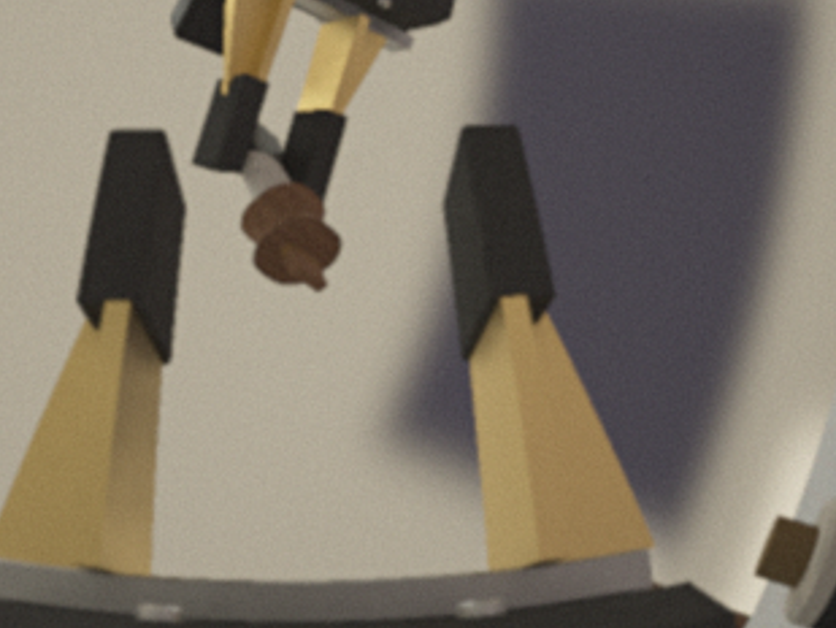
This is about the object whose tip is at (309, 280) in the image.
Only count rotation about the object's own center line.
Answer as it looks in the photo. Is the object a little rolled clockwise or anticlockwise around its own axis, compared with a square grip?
clockwise
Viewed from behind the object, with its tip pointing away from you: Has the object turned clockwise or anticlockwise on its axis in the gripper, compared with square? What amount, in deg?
19° anticlockwise
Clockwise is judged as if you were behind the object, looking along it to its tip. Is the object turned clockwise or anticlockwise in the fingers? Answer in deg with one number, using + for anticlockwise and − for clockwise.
19
